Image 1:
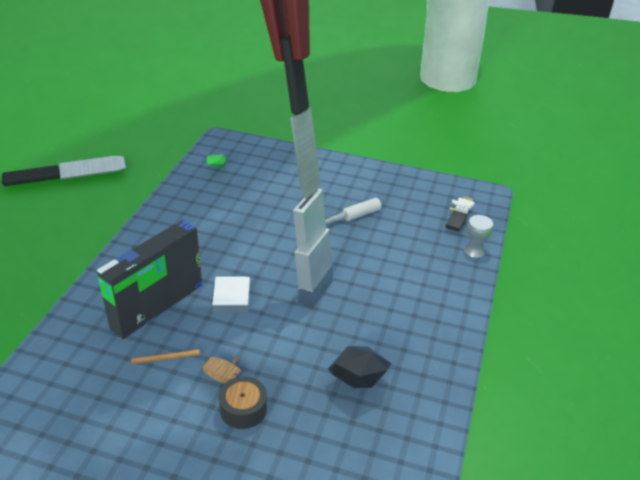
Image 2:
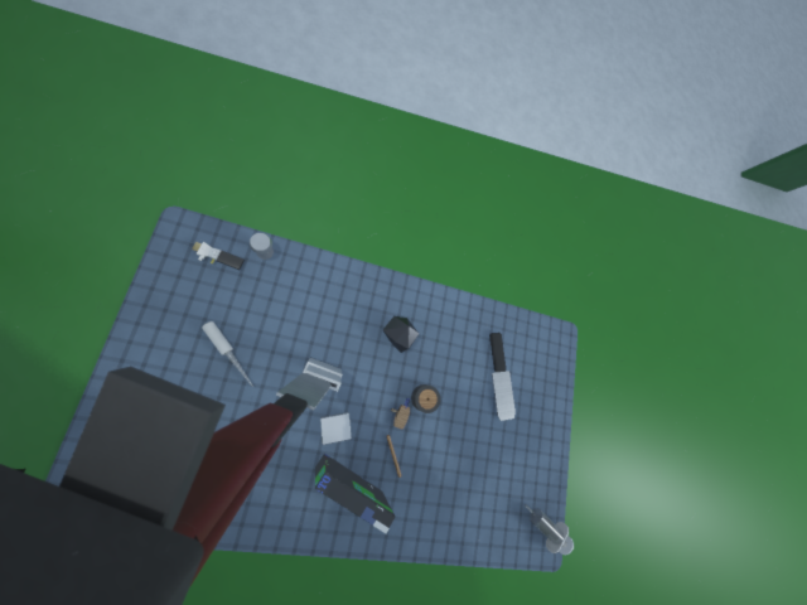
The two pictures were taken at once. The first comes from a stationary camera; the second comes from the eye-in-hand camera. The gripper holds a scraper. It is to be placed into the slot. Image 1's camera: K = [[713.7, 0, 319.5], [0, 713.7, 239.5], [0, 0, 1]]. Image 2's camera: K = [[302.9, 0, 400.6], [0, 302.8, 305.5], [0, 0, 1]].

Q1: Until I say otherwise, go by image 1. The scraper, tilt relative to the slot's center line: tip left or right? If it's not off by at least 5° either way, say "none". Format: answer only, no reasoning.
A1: none
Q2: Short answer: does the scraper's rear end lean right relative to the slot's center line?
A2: No
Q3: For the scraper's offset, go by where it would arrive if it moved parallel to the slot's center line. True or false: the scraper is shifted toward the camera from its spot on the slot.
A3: False
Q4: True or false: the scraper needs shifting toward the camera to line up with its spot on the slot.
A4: True
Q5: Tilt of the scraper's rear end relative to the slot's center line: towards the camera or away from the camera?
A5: Away
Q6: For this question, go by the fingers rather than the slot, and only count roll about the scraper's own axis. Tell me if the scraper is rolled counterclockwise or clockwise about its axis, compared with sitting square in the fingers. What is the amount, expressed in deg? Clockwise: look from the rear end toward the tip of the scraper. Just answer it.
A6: 0.0°
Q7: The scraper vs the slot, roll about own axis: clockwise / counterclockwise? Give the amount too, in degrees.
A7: 0.0°
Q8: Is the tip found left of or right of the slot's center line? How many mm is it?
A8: 3.5 mm right
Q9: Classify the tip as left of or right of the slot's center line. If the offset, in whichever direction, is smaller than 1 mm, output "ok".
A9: Right
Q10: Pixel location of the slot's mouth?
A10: (308, 199)
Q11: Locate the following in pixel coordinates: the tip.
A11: (312, 193)
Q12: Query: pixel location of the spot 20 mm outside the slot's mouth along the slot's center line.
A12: (305, 177)
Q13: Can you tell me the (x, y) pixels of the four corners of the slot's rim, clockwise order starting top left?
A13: (314, 189), (318, 190), (301, 209), (297, 208)
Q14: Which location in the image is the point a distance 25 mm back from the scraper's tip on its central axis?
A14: (307, 163)
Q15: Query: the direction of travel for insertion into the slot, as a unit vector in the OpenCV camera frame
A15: [0.07, 0.80, 0.59]
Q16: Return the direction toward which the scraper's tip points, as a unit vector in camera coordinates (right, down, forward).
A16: [0.12, 0.90, 0.41]
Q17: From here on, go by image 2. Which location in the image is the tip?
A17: (318, 378)
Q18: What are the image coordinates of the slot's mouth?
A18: (321, 380)
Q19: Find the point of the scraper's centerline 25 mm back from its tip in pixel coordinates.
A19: (310, 385)
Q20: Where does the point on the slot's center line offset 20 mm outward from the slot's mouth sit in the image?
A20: (321, 385)
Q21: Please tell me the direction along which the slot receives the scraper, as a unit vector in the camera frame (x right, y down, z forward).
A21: [-0.23, 0.06, 0.97]
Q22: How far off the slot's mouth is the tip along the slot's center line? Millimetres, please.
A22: 3.2 mm
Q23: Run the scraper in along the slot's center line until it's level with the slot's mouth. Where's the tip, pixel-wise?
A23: (318, 377)
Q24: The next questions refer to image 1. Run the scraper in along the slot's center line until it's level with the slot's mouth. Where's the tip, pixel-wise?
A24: (312, 197)
